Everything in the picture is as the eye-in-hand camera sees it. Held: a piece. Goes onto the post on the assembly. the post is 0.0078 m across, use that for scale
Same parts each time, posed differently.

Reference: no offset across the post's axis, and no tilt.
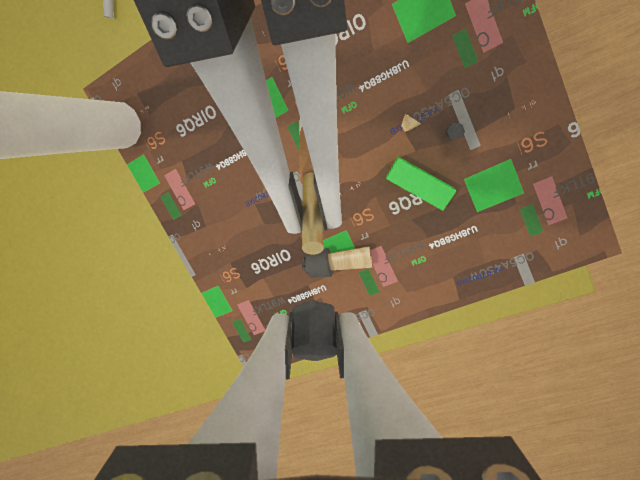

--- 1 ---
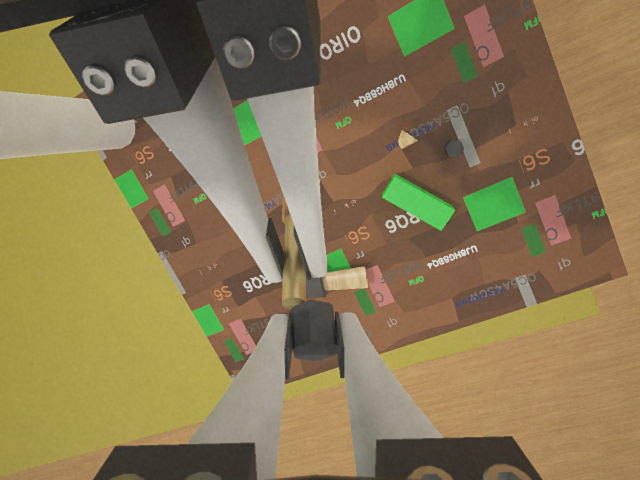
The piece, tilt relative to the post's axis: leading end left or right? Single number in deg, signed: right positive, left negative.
-3

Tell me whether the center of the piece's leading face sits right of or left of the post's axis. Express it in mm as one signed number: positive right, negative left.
6.0

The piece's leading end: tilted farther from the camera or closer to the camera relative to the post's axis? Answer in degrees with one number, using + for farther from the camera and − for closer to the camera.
1
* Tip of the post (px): [293, 303]
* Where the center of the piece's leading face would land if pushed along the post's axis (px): [312, 303]
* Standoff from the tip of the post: 2.7 mm

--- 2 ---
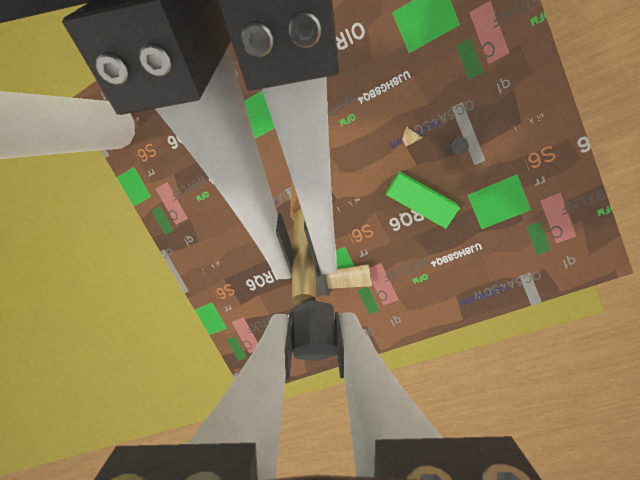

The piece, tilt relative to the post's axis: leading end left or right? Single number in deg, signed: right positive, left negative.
-2

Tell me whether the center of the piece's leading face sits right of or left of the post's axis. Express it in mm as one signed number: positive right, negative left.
2.9

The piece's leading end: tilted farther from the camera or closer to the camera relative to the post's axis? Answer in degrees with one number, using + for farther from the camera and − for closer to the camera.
0
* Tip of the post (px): [303, 300]
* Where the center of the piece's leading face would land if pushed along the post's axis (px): [312, 303]
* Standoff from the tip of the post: 2.8 mm

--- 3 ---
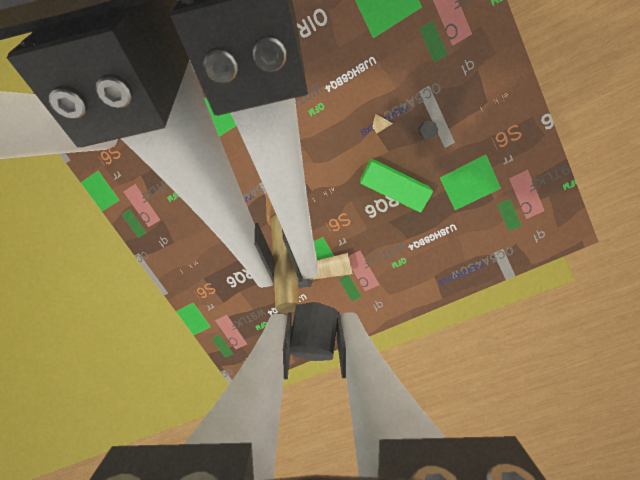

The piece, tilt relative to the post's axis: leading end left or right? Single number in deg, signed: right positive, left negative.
14

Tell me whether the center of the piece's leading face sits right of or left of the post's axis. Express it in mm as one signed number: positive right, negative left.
9.2

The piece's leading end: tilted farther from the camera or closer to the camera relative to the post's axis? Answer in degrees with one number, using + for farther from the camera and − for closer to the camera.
-1
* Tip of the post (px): [287, 307]
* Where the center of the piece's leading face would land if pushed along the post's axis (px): [316, 305]
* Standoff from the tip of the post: 2.2 mm

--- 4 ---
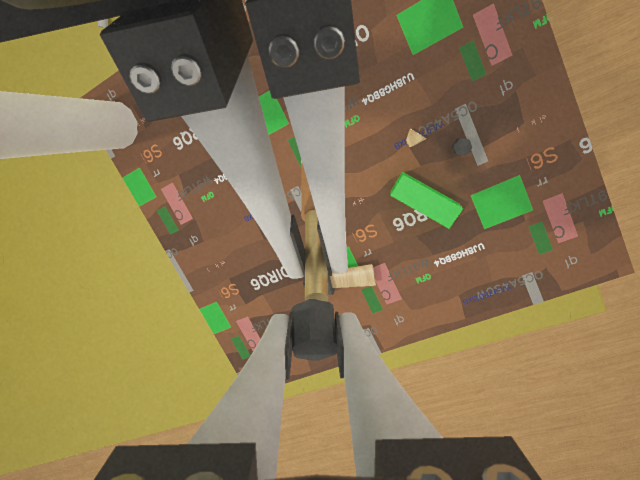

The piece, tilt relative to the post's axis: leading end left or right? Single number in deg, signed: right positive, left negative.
-2

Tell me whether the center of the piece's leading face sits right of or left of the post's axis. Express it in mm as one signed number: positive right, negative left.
-1.2

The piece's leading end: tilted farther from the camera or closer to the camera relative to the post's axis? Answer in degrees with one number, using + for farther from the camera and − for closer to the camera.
4
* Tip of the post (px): [316, 298]
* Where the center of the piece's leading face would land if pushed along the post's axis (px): [312, 297]
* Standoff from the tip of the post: 4.6 mm

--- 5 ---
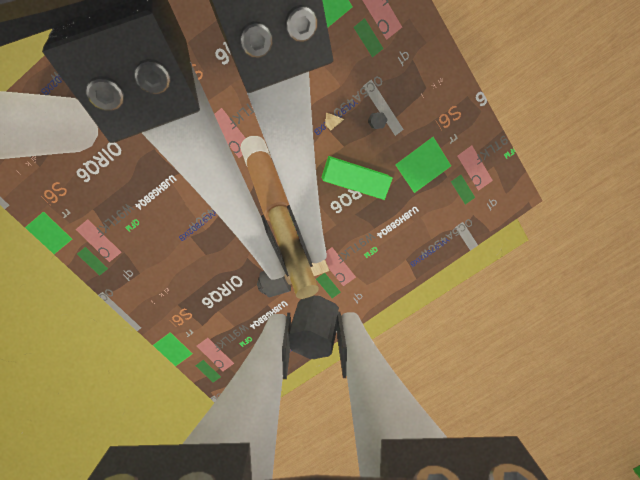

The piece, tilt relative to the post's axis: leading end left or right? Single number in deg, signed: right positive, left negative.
28

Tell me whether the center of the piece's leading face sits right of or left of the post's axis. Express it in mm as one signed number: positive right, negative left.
1.5

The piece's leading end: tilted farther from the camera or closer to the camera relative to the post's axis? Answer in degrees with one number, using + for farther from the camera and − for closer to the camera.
19
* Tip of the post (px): [307, 292]
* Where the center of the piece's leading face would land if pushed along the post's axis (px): [312, 294]
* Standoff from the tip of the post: 6.0 mm

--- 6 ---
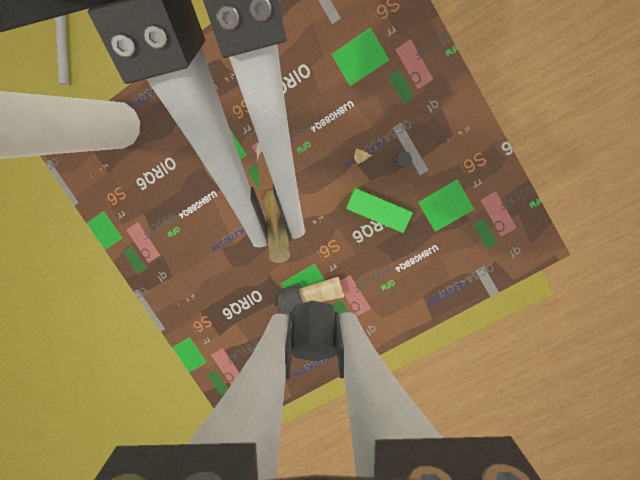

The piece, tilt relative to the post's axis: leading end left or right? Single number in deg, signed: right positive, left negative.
8

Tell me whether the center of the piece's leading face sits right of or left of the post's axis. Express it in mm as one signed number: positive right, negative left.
8.9

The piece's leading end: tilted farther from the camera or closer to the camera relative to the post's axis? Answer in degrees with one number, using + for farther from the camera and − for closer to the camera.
-8
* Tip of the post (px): [279, 255]
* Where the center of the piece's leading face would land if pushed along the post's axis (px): [302, 248]
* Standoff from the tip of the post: 28.3 mm

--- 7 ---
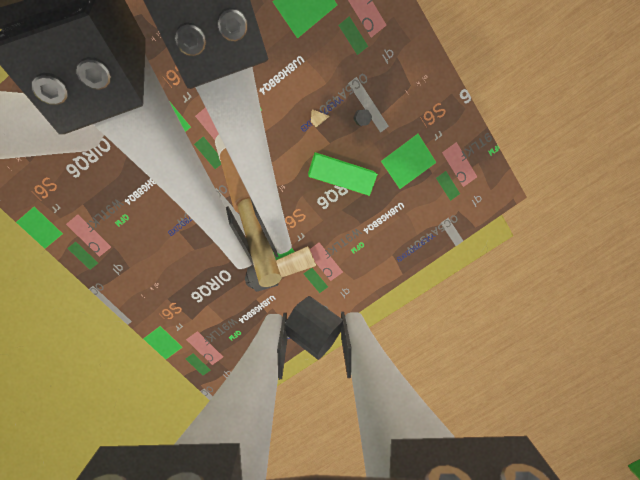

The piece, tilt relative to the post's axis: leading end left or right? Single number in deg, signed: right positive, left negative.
-33

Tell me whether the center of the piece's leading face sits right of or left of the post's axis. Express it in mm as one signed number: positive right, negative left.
4.8

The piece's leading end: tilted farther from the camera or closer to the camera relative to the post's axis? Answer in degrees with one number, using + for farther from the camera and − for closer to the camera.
-5
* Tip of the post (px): [270, 280]
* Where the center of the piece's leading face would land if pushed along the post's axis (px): [283, 274]
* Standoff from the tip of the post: 15.5 mm
